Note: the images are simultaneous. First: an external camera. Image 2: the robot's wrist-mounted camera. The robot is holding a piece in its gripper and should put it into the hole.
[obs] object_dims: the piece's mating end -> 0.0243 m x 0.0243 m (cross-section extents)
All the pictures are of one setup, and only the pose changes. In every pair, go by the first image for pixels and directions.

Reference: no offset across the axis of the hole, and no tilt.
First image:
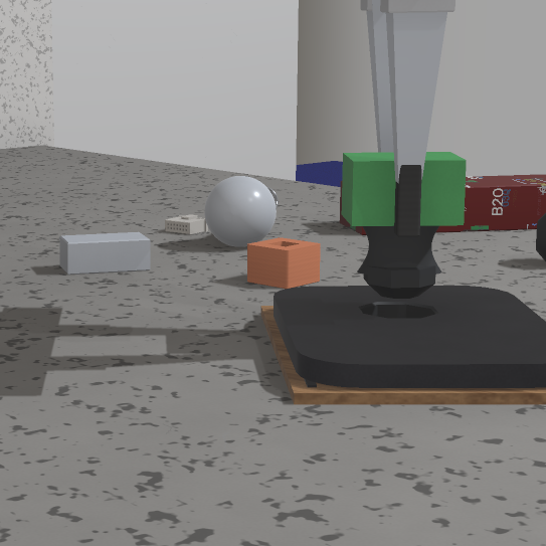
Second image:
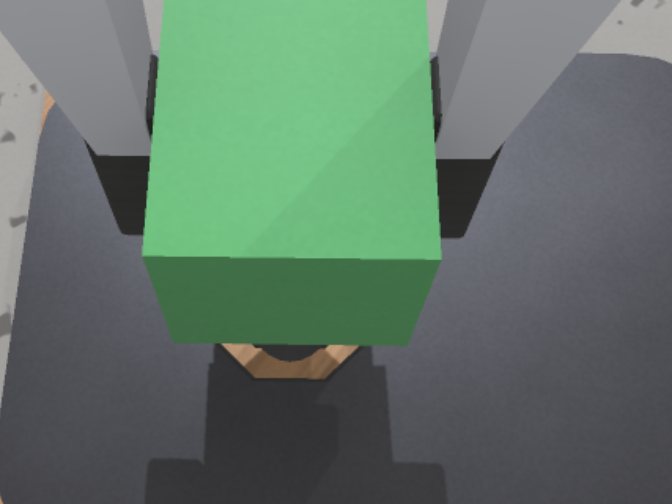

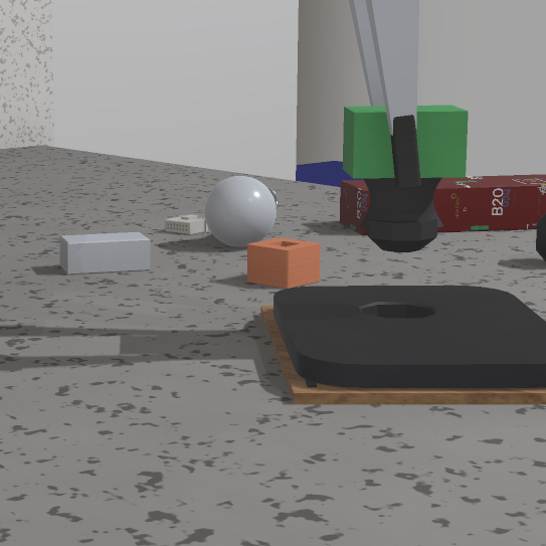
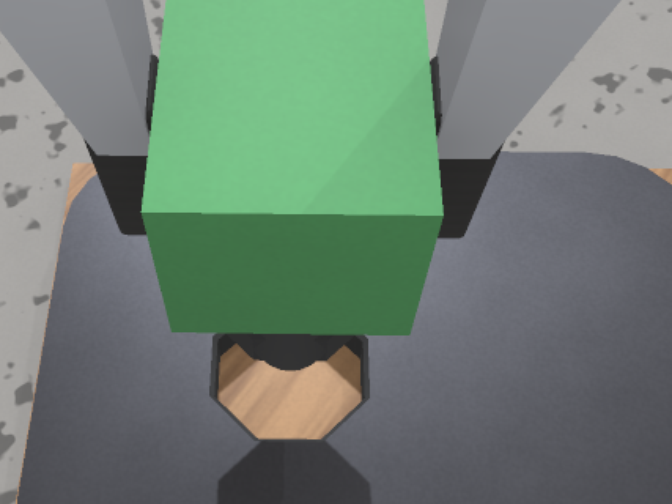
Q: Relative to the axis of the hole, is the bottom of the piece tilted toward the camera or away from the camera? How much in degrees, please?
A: 0°

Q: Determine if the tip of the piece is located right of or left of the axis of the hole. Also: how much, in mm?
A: 0.0 mm

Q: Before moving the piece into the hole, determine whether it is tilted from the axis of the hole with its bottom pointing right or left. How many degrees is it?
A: 0°

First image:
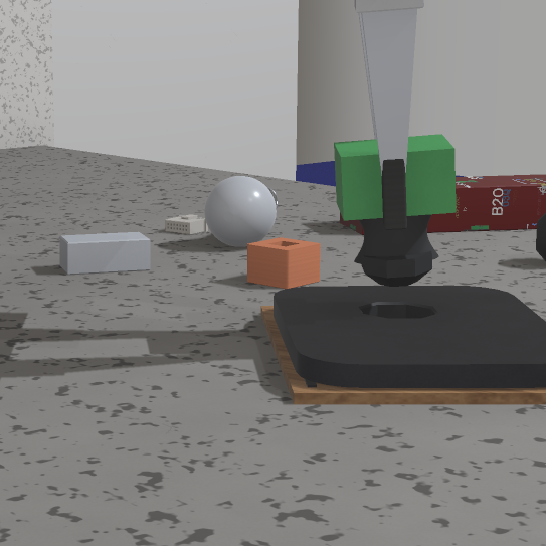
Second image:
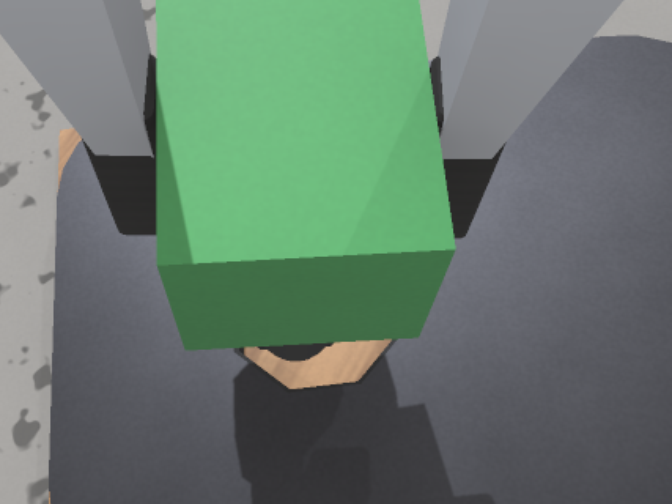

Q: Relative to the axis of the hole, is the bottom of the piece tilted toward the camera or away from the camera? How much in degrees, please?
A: away, 6°

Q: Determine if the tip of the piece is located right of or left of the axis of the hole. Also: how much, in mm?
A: left, 0.7 mm

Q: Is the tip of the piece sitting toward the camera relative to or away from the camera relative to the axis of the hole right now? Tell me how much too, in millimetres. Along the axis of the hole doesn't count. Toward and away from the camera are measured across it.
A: away, 3.0 mm

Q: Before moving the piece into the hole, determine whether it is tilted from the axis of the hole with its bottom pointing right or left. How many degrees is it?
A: right, 3°

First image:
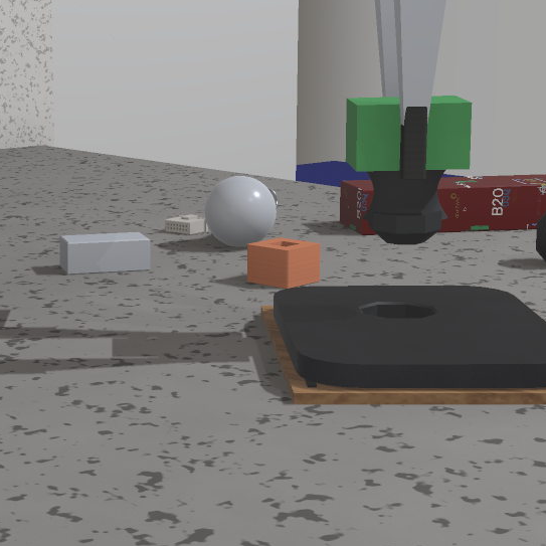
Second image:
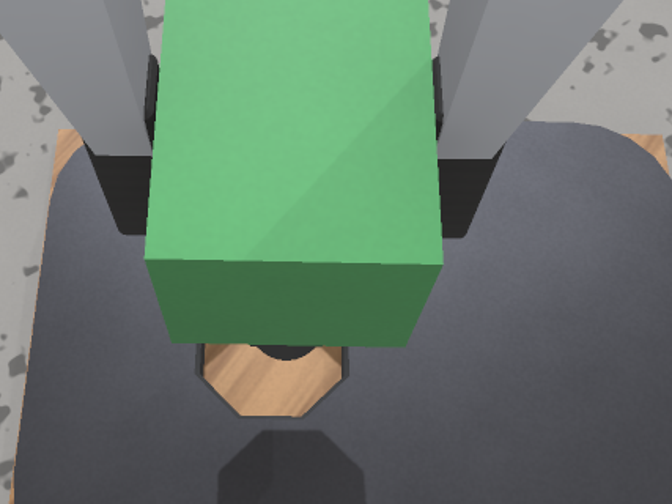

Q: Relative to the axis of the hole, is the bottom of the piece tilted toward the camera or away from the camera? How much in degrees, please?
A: away, 1°

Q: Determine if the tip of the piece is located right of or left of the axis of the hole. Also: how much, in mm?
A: right, 1.4 mm

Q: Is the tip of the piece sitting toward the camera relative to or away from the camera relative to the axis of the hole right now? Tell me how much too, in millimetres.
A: toward, 2.3 mm

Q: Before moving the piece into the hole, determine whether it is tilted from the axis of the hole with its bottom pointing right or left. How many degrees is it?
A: 0°

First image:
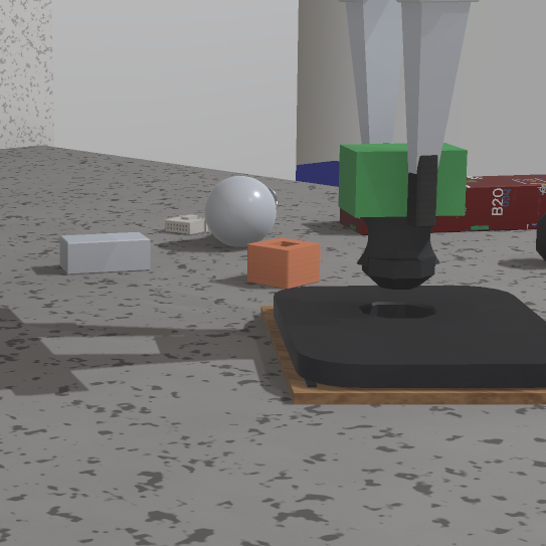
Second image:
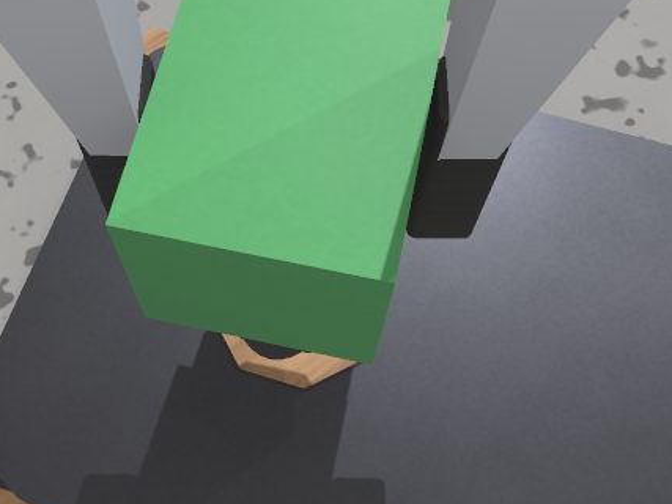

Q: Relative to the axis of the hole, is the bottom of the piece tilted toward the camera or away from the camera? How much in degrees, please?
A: 0°

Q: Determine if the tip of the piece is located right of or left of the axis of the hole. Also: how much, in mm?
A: left, 0.5 mm

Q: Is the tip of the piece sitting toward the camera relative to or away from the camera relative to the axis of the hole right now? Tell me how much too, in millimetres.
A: away, 0.4 mm

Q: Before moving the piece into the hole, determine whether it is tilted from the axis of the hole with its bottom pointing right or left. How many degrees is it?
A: 0°

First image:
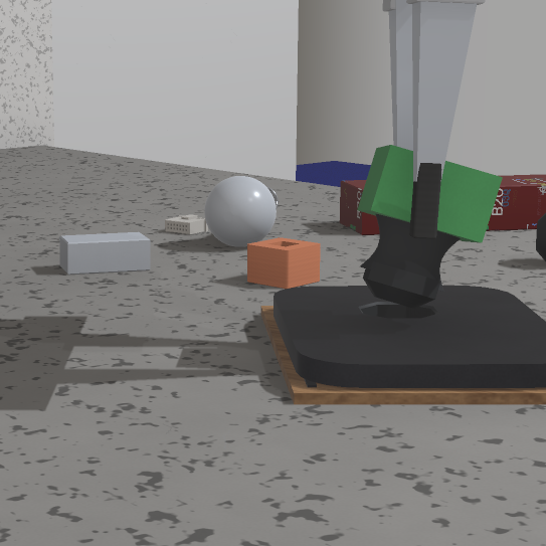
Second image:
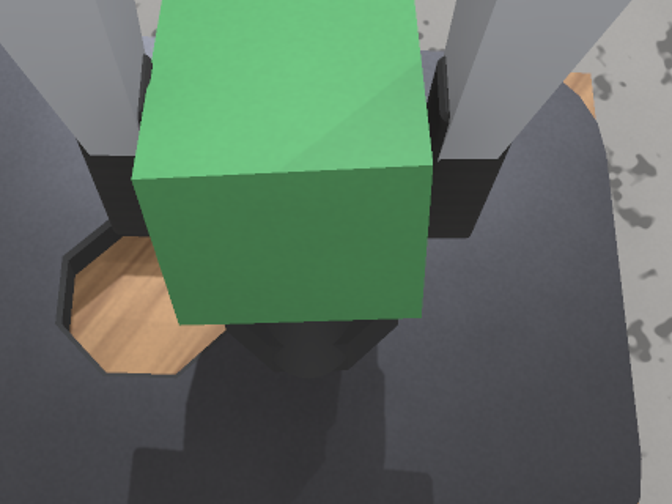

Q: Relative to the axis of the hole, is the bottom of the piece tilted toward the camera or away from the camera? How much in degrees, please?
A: toward, 12°

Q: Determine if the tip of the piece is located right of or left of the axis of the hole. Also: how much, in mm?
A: left, 1.5 mm

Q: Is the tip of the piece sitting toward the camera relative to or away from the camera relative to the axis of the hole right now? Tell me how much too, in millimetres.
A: toward, 26.7 mm

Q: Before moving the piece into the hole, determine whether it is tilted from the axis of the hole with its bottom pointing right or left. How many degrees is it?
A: left, 15°
